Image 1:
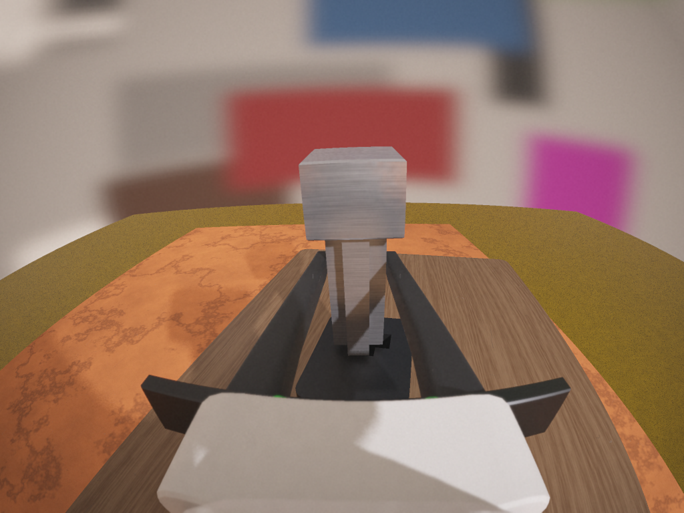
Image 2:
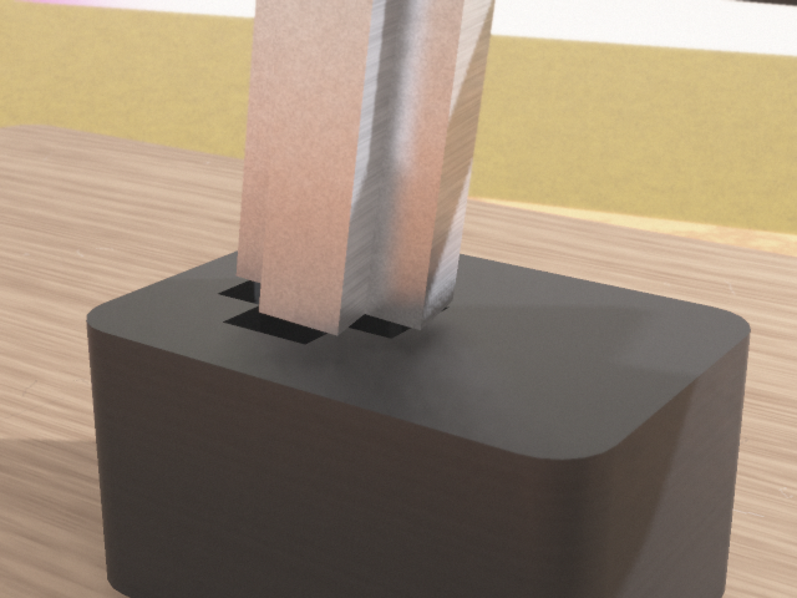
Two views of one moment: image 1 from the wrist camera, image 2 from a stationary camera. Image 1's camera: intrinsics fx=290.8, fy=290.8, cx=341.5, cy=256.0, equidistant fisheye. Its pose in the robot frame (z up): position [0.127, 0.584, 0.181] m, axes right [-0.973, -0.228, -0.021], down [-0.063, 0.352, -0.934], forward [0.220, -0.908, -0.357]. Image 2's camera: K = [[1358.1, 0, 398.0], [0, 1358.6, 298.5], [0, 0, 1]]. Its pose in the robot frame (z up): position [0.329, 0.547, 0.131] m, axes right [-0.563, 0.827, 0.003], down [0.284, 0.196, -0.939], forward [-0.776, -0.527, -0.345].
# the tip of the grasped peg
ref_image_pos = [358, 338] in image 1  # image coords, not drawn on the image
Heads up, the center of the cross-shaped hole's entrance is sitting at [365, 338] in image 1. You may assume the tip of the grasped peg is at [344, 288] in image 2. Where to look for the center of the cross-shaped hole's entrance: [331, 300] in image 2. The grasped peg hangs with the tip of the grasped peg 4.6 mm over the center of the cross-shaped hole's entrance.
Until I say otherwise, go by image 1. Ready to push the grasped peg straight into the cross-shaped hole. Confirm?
No. Tilt the grasped peg's tail end 8 deg further from the camera, pivoting on its bottom. Twist it 11 deg clockwise, as seen from its tail end. Shift the grasped peg 0.0049 m to the right and 0.0051 m further from the camera. Then slide it straight in.
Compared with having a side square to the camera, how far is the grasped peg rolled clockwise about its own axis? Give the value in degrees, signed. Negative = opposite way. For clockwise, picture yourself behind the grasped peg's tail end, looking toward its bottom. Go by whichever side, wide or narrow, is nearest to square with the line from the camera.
1
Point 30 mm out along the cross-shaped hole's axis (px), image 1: [365, 304]
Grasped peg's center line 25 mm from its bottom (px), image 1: [357, 311]
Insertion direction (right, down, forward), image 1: [0.02, 0.93, 0.36]
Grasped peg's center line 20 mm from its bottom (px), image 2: [356, 176]
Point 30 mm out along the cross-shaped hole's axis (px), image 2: [328, 131]
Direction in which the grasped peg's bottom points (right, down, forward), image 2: [-0.11, 0.90, 0.41]
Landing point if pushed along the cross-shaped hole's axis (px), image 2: [344, 314]
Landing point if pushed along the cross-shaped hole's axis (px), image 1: [358, 343]
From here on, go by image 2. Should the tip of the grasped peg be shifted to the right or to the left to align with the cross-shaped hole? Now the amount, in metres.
0.0023 m left
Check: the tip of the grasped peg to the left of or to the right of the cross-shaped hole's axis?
Right
